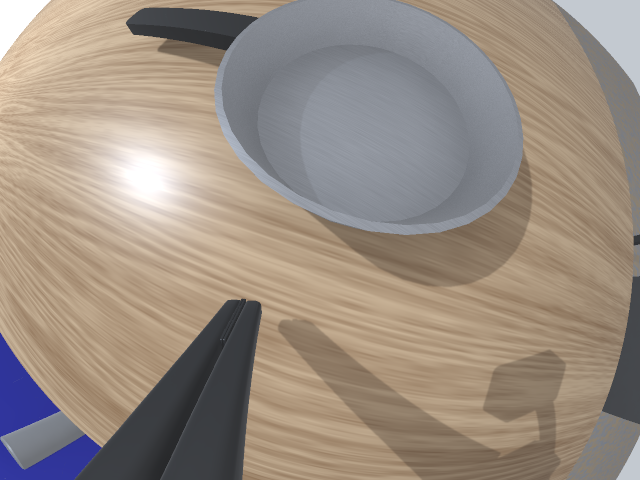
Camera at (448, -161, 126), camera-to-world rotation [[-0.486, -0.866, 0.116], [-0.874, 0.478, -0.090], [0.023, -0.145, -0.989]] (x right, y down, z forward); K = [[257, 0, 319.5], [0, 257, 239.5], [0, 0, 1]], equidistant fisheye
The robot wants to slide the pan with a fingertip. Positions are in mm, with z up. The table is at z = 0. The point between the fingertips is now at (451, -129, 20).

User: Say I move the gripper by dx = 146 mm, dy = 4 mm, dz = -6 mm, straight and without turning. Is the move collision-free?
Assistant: Yes
